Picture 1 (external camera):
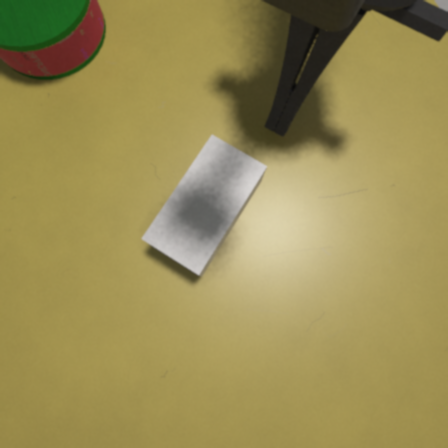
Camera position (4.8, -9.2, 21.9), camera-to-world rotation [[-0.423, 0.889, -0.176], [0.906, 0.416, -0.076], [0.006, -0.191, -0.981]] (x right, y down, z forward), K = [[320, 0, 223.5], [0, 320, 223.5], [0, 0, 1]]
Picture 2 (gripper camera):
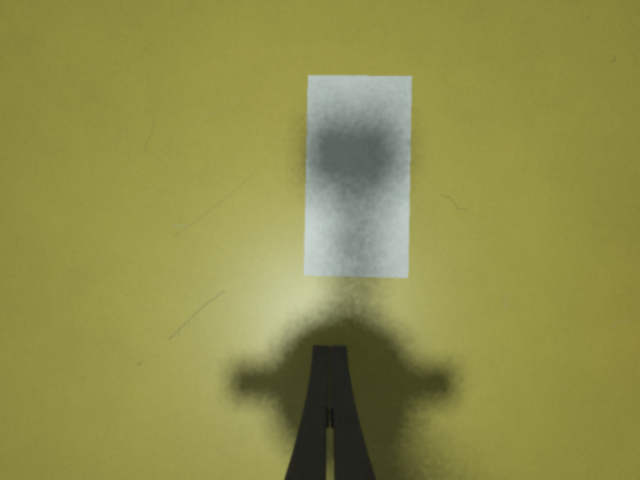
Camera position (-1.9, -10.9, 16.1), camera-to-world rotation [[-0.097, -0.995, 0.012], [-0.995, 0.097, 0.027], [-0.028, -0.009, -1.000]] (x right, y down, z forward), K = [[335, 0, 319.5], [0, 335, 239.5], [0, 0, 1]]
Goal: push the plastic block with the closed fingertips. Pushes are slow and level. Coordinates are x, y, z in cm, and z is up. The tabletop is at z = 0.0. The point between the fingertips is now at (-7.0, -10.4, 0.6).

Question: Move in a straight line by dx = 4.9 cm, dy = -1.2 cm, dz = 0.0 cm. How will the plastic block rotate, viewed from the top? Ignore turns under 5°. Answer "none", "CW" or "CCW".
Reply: none

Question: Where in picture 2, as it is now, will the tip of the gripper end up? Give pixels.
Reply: (346, 246)

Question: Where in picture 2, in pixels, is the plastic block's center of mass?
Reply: (354, 182)

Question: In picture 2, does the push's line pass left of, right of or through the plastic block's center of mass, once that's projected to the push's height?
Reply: Through it

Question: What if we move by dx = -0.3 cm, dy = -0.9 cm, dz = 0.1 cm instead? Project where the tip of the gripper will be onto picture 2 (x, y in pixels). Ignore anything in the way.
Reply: (349, 359)
